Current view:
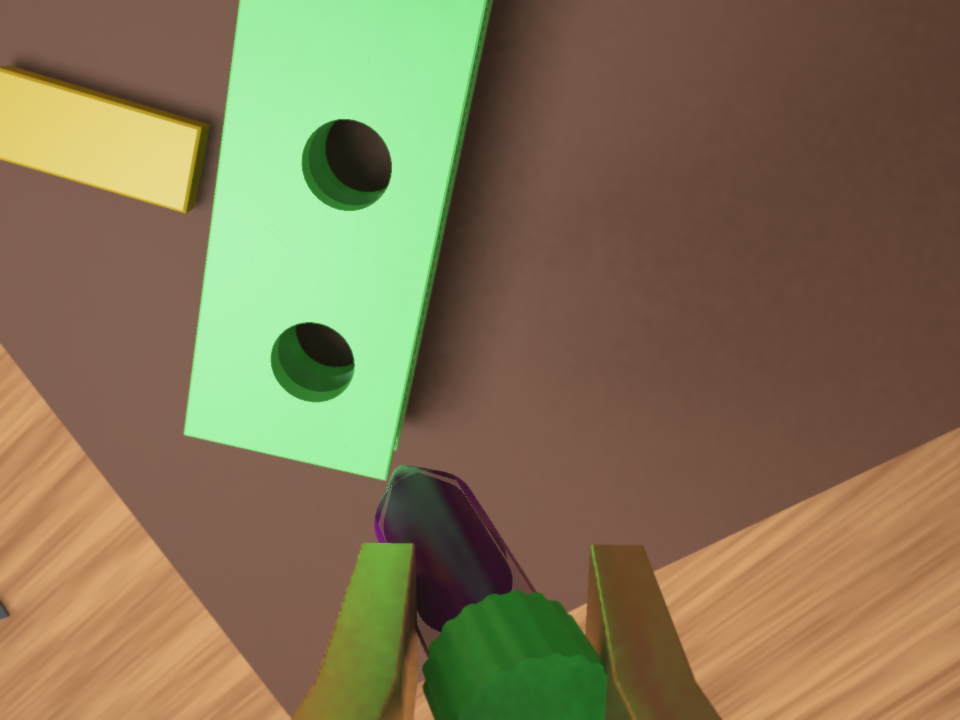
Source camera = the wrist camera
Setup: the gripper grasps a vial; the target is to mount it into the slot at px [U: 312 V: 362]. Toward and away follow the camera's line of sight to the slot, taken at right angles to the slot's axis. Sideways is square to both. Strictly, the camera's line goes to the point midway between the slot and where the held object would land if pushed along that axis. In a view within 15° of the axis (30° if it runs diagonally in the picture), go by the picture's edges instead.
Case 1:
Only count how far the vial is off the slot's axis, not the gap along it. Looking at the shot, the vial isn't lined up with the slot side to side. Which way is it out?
Right

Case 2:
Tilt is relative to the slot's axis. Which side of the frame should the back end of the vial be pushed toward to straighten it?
Left

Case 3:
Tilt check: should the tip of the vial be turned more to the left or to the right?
right

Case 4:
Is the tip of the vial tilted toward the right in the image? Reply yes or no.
no
